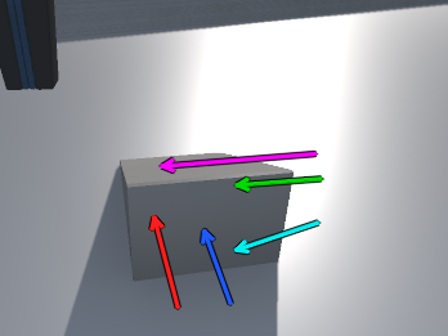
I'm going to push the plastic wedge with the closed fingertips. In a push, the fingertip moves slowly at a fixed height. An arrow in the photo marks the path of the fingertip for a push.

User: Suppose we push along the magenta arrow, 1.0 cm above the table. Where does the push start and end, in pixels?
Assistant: From [315, 153] to [162, 166]

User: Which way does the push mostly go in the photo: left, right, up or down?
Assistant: left

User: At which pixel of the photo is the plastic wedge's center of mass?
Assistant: [192, 195]

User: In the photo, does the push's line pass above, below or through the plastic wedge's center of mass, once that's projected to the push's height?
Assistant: Above it

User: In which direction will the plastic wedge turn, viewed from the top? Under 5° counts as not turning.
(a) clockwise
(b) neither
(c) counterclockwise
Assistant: c
